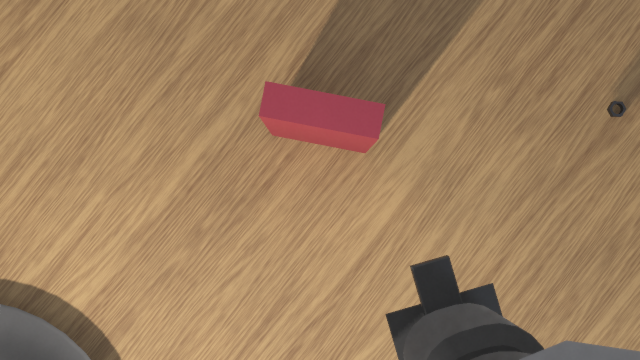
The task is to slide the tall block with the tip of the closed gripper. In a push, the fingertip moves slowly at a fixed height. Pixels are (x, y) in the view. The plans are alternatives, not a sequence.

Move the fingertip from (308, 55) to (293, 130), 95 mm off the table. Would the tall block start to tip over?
Yes.

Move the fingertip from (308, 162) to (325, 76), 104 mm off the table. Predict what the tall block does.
It starts to tip over.

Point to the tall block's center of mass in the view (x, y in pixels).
(321, 121)
